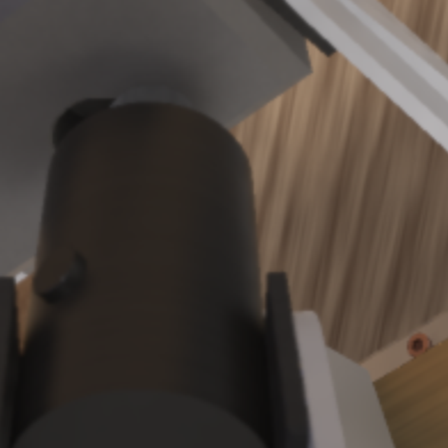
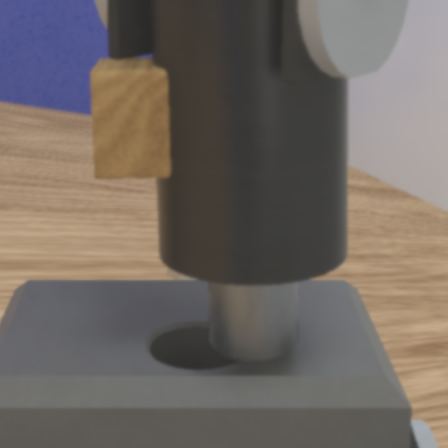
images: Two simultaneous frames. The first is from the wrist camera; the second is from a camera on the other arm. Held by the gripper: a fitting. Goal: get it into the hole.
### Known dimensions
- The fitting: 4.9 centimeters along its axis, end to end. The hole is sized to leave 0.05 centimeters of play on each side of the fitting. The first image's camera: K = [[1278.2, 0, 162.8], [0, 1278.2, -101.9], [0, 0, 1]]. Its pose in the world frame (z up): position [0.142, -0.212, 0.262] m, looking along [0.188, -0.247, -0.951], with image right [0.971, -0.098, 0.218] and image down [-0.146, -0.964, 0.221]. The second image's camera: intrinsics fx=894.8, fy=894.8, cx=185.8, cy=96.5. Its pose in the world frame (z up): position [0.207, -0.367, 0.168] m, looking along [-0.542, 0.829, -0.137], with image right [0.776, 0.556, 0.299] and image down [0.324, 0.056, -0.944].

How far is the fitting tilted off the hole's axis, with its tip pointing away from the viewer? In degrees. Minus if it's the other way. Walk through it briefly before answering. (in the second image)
Tip at x=253, y=342
30 mm back along its center line: x=250, y=94
If it were straight, that would be at x=257, y=95
The difference has a component of 1.2 px away from the viewer
At about 1.74 px/mm, that's 1.2 / 1.74 = 0.7 mm
Its tail end leans asin(0.7 / 30) = 1° that way, so its tip points toward the viewer
Answer: -1
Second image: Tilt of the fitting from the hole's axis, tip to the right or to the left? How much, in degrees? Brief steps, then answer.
Tip at x=253, y=342
30 mm back along its center line: x=250, y=94
If it were straight, that would be at x=257, y=95
The difference has a component of 7.3 px to the left
At about 8.88 px/mm, that's 7.3 / 8.88 = 0.8 mm
Its tail end leans asin(0.8 / 30) = 2° that way, so its tip points to the right
Answer: 2° right
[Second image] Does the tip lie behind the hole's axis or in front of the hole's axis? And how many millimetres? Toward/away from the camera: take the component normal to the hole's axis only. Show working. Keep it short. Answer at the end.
The second image: tip at x=253, y=342, hole at x=197, y=344
The first image: tip at x=152, y=120, hole at x=102, y=141
Let g be the gap along the axis, d the offset away from the second image's camera, and s the offset to the right in the second image
s ≈ 6.7 mm
In the second image it looks 0.2 mm out along the axis: 0.89 g + 0.45 d - 0.02 s = 0.2
In the first image it looks -2.5 mm out along the axis: 0.61 g - 0.61 d - 0.51 s = -2.5
Solving: g = 0.8 mm, d = -0.7 mm
Answer: 0.7 mm in front
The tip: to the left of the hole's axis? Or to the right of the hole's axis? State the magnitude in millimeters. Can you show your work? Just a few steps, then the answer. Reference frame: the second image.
Tip at x=253, y=342, hole at x=197, y=344
Gap along the axis ≈ 0.8 mm
Pushed straight in, it lands at x=253, y=348
Its miss has a component of 56.1 px to the right
Scale that way ≈ 8.35 px/mm
Offset = 56.1 / 8.35 = 6.7 mm
Answer: 6.7 mm right
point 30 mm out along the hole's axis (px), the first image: x=96, y=337
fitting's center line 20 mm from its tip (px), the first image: x=148, y=241
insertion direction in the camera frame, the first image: [-0.02, -0.45, 0.89]
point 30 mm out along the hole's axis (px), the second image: x=198, y=100
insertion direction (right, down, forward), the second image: [0.00, 0.98, 0.20]
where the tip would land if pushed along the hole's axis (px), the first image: x=152, y=116
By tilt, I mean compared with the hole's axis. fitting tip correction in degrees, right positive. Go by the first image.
-2
